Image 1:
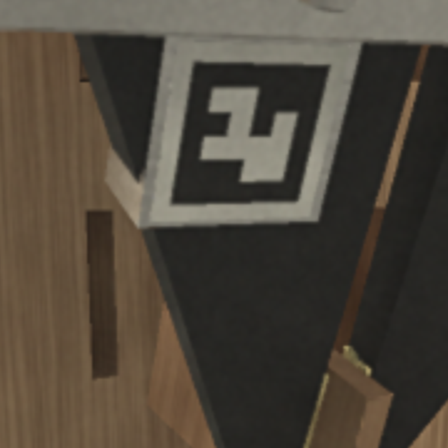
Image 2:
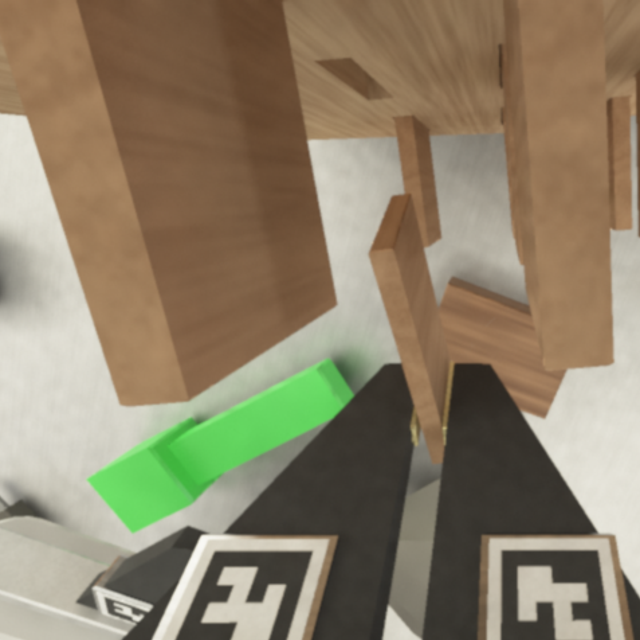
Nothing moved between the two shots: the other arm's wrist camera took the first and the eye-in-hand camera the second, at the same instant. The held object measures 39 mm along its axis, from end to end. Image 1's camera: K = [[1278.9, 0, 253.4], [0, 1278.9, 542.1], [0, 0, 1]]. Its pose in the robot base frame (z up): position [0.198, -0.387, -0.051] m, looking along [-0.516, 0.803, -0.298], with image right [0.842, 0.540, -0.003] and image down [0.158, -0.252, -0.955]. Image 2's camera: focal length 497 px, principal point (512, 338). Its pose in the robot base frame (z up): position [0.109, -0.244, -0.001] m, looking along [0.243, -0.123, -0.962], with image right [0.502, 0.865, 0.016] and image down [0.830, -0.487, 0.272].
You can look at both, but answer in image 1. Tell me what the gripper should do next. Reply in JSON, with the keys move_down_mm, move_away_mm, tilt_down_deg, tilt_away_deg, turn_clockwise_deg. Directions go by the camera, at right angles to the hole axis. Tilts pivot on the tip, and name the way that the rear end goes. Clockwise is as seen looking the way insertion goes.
{"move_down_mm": -1.8, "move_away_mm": -1.4, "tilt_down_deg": -18, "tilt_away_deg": -7, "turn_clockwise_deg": -1}
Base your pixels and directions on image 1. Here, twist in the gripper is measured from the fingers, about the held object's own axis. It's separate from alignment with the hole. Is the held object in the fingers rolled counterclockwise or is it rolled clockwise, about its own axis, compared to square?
clockwise
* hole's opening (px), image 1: (102, 295)
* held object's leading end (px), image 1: (170, 325)
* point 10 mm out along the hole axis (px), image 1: (136, 303)
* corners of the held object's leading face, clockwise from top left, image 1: (172, 243), (195, 242), (168, 400), (146, 403)
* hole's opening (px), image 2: (361, 82)
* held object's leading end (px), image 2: (392, 218)
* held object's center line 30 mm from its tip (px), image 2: (435, 381)
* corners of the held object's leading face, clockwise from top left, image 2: (390, 195), (411, 192), (393, 249), (367, 252)
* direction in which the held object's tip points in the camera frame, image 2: [-0.11, -0.81, -0.57]
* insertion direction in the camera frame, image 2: [-0.08, -0.96, -0.27]
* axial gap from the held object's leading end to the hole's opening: 17.1 mm
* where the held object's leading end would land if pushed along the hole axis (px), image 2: (372, 85)
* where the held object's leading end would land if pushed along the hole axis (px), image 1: (109, 311)
